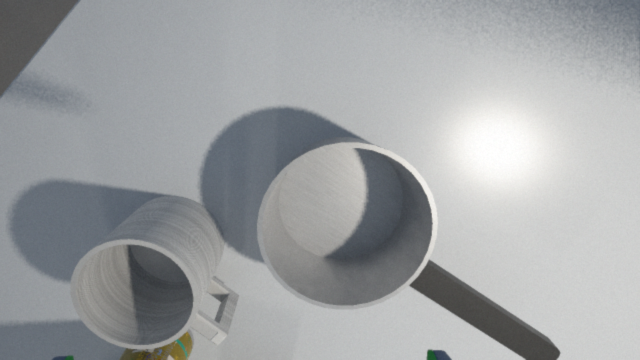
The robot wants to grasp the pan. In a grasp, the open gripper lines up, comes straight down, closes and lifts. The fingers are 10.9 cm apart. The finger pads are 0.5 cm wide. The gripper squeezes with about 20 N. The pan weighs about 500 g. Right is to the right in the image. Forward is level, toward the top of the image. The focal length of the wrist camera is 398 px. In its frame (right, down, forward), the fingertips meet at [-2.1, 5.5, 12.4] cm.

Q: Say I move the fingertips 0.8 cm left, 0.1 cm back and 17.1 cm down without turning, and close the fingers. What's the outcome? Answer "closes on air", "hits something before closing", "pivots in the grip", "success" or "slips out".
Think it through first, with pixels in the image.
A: Open fingertips: [197, 191] and [348, 191]
Their height above the table: 4.2 cm
Way in: clear.
The fingers overlap it by 2.0 cm from their tips.
Width at the pads: 0.7 cm
Once gripped, the pads press on it about 25° from head-on.
Weight: about 500 g
Center of mass: [354, 219], 7.1 cm horizontally from the middle of where it's gripped
That's more twist than the pads can resist.
Answer: pivots in the grip

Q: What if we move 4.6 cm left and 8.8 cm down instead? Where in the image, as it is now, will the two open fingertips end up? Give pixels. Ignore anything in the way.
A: [79, 240] and [291, 238]

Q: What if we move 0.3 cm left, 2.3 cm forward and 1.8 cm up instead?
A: [6, 336] and [442, 330]

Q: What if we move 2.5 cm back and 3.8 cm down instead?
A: [136, 344] and [396, 340]
